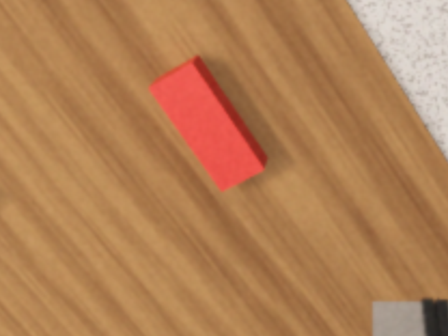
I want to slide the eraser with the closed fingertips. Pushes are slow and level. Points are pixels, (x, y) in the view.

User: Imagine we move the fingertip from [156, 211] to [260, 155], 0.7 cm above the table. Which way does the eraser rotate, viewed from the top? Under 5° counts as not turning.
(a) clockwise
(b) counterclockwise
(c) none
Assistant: b
